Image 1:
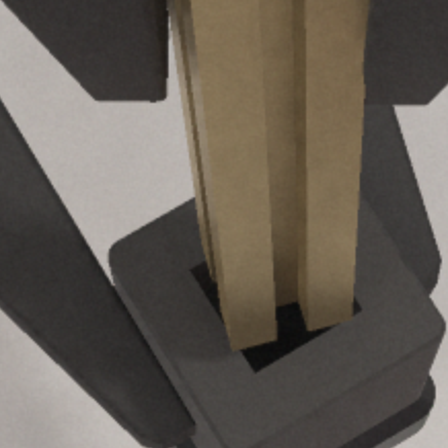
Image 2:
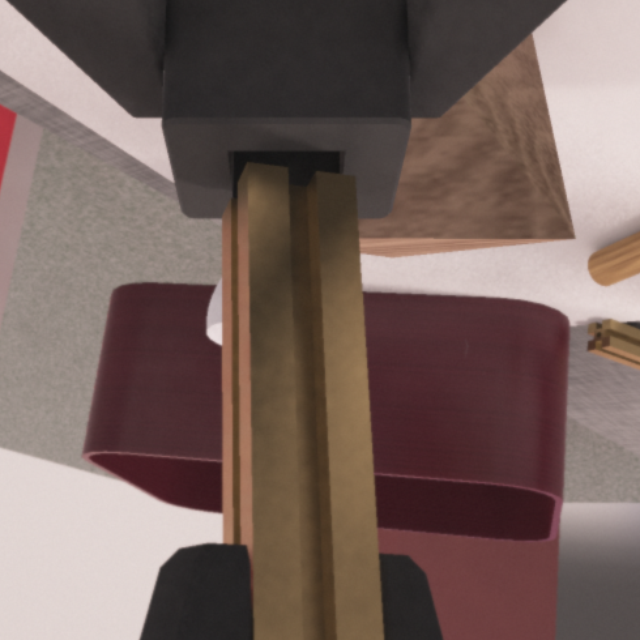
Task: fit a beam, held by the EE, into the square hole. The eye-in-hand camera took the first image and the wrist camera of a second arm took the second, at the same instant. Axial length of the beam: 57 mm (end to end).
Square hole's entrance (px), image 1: (275,289)
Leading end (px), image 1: (276,281)
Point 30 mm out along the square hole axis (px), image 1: (282,151)
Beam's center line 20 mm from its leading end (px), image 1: (270,165)
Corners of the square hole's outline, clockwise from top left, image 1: (189,269), (296,207), (363,310), (254,373)
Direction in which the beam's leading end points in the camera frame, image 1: [0.04, 0.33, 0.94]
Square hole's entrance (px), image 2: (286,176)
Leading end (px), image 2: (286,197)
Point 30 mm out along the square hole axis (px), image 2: (286,499)
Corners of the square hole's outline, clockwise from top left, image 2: (227,150), (345,150), (340,198), (233,198)
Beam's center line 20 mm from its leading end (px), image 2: (292,401)
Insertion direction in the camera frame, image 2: [0.00, -0.95, 0.31]
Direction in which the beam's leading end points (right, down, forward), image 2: [-0.03, -0.91, 0.41]
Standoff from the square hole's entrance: 2.2 mm
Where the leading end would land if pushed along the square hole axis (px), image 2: (286,175)
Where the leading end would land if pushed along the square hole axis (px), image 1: (275,289)
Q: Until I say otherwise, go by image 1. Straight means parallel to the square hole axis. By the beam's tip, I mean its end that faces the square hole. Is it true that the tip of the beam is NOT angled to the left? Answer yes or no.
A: yes
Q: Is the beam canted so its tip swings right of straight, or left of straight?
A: Right
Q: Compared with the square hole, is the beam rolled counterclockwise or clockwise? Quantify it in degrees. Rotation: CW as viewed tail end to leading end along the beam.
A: 16.0 degrees clockwise
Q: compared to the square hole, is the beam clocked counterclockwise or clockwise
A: clockwise
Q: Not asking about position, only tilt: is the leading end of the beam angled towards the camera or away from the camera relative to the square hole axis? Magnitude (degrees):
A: 6.1 degrees towards
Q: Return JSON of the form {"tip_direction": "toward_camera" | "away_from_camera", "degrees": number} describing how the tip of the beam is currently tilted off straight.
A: {"tip_direction": "toward_camera", "degrees": 6.1}
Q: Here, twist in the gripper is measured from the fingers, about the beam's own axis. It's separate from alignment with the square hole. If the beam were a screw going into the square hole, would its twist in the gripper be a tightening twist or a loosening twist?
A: It would be a loosening twist of 15.9 degrees.
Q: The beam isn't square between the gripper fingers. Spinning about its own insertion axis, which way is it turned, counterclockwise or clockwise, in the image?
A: counterclockwise
